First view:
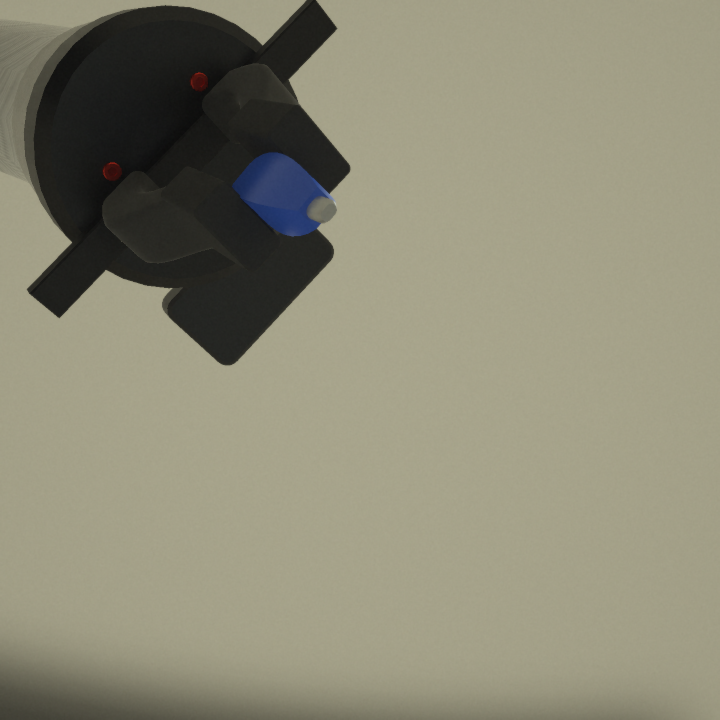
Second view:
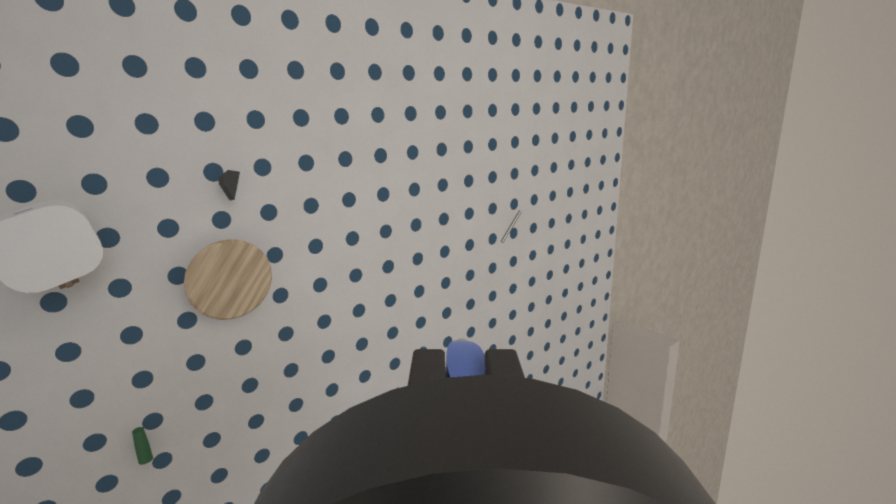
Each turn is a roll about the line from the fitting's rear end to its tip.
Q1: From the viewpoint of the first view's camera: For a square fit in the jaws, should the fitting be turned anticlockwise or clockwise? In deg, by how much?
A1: 4 deg clockwise
